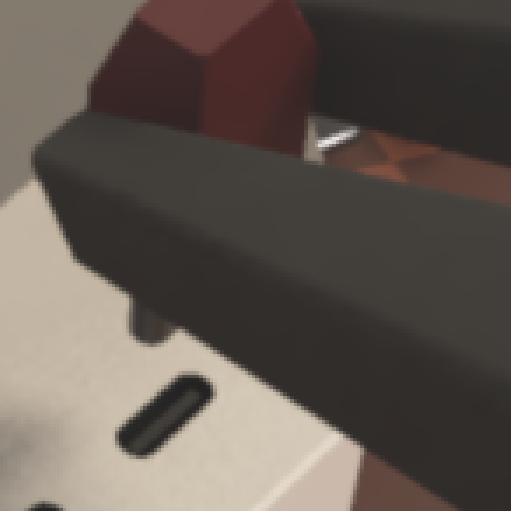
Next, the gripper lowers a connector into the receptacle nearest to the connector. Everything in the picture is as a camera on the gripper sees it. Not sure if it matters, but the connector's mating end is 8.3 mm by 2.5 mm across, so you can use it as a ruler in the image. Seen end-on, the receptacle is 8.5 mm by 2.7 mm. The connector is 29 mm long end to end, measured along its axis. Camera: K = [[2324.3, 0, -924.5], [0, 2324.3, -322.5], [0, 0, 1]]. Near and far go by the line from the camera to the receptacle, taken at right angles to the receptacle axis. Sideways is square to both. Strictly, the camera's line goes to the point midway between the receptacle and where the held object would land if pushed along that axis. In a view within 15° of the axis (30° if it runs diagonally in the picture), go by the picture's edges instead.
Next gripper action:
It's lined up and straight, so slide it straight in.
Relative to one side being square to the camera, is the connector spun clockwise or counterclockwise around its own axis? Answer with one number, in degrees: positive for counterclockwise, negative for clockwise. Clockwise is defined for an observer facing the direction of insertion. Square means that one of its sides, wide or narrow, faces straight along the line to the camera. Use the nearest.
-33
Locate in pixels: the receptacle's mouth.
(165, 414)
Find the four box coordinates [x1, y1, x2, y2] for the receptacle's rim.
[115, 372, 216, 458]
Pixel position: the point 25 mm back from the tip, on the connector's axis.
(205, 51)
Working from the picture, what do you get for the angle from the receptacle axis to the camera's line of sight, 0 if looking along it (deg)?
34°
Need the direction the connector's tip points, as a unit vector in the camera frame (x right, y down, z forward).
[0.23, 0.75, 0.62]
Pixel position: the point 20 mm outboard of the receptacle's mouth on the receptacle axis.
(187, 231)
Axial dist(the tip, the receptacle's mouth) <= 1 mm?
no
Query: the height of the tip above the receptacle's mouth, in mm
12.4 mm
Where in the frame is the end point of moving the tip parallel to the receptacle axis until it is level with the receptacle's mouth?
(165, 414)
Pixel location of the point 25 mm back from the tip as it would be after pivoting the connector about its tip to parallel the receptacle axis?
(210, 45)
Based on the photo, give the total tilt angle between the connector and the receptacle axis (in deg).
1°
